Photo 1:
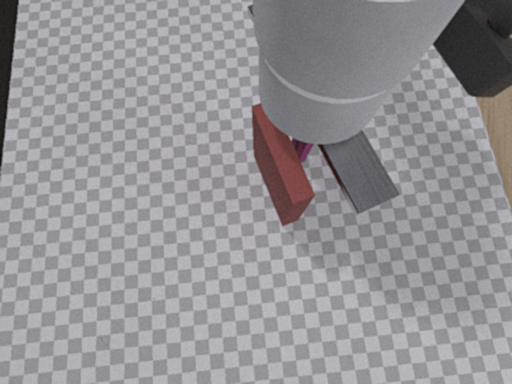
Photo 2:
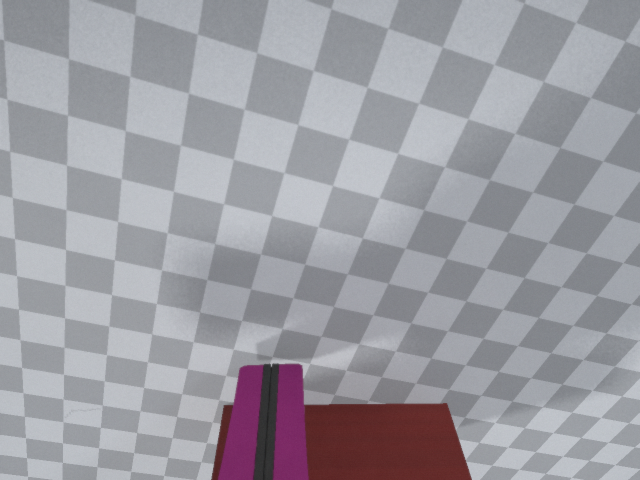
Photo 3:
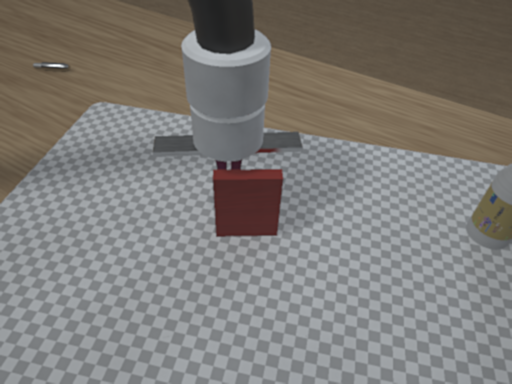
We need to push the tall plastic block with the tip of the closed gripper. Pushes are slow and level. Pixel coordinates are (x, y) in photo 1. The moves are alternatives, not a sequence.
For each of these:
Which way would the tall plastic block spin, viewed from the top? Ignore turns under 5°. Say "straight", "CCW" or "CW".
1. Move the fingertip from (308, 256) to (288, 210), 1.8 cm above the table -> straight
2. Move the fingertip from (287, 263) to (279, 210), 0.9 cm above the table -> straight
